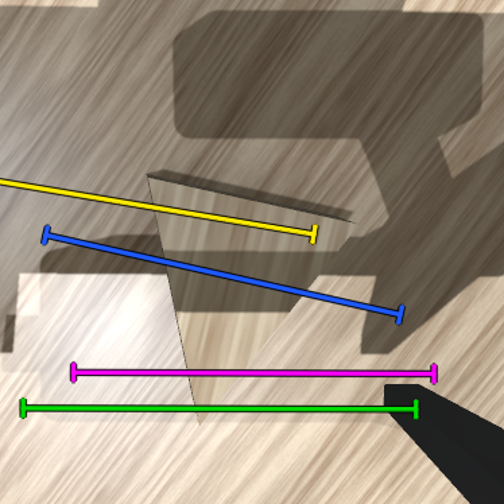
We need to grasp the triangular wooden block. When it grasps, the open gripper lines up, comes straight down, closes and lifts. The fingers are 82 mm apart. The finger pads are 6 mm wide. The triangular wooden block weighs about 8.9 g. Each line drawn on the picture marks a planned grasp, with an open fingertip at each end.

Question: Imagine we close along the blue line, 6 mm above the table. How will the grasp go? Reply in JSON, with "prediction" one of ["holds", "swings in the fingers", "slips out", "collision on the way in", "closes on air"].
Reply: {"prediction": "holds"}
